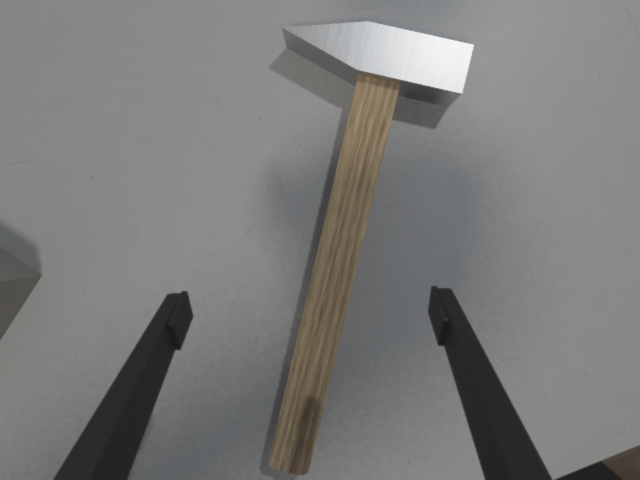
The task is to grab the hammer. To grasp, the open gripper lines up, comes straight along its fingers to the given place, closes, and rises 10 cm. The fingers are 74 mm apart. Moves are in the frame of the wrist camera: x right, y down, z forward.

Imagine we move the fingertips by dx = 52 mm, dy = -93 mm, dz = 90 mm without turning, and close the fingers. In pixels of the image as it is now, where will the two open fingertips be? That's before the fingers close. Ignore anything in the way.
(341, 98) and (484, 94)

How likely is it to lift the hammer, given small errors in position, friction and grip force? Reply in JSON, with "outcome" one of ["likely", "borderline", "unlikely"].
{"outcome": "unlikely"}
